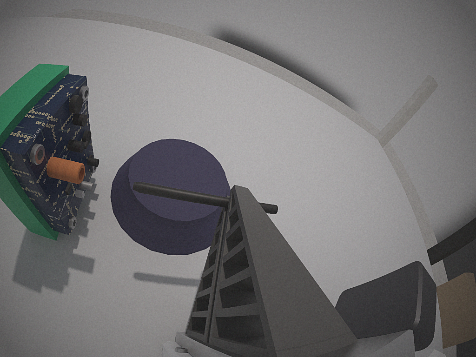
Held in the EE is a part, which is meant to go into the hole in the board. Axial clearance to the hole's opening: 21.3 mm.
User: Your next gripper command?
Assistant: It's lined up and straight, so push it straight in.
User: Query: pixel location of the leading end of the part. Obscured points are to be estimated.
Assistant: (133, 185)
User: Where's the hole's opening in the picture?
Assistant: (81, 174)
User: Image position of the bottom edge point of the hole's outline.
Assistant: (80, 180)
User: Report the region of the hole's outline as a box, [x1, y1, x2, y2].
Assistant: [78, 167, 83, 180]
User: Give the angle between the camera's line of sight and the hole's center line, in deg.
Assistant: 67°
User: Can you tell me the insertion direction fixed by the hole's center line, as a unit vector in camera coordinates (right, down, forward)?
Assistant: [-0.92, -0.20, -0.33]
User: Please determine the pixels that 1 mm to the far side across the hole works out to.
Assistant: 1.0
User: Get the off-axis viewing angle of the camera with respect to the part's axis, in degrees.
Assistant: 82°
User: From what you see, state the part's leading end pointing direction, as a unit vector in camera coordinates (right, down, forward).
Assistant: [-0.93, -0.19, -0.33]
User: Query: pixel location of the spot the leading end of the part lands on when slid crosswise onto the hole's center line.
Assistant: (133, 185)
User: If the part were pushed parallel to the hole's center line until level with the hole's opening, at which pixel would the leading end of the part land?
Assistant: (81, 174)
